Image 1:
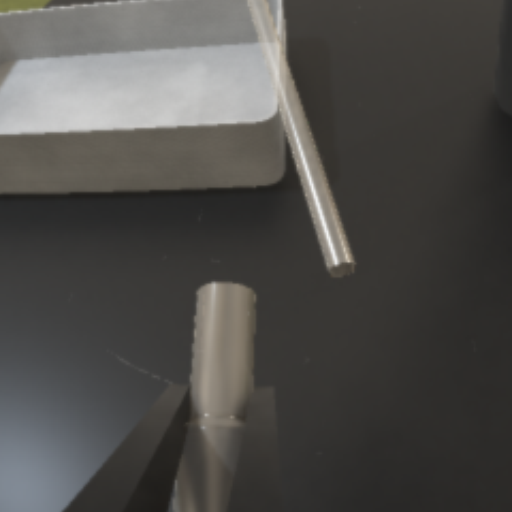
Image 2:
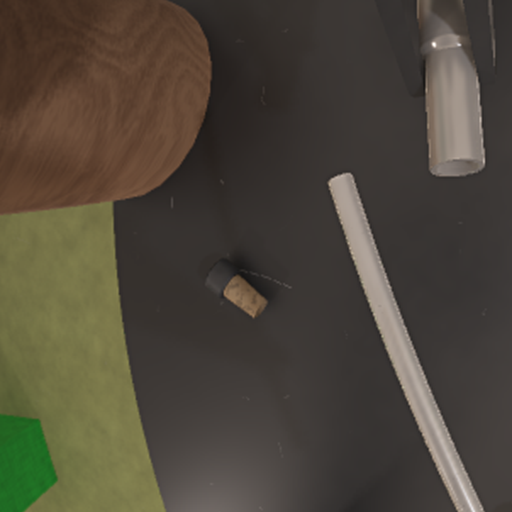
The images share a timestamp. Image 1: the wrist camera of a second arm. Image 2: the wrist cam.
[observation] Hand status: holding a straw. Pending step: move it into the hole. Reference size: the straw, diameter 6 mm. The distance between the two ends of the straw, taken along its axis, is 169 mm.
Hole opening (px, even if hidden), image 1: (226, 294)
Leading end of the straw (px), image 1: (342, 269)
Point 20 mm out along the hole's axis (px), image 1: (231, 220)
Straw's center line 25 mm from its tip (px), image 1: (315, 184)
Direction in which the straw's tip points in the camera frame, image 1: [0.22, 0.66, -0.72]
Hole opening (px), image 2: (457, 168)
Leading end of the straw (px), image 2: (340, 178)
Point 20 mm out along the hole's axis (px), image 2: (464, 246)
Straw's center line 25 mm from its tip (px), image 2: (373, 276)
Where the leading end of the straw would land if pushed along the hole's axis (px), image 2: (340, 175)
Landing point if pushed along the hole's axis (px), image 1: (342, 273)
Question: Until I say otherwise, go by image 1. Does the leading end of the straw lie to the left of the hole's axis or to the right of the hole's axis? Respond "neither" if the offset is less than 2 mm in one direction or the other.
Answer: Right
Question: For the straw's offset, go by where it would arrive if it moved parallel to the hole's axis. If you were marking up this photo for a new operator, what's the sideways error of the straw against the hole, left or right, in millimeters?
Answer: Right, 26 mm
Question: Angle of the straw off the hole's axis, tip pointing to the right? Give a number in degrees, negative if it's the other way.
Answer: 13
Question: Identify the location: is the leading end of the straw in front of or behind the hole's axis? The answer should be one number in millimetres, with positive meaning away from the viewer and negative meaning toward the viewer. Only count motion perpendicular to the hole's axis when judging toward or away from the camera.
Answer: -13
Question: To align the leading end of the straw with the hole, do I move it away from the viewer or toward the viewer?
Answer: Away
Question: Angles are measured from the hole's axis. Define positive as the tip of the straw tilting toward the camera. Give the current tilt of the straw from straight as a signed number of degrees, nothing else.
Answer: 7
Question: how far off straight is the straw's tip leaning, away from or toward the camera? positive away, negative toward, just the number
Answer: -7°
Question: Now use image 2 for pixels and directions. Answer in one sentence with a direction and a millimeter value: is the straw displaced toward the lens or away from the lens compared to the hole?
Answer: It is displaced 4 mm toward the lens.
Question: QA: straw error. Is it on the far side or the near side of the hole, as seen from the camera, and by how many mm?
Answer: Near side, 4 mm
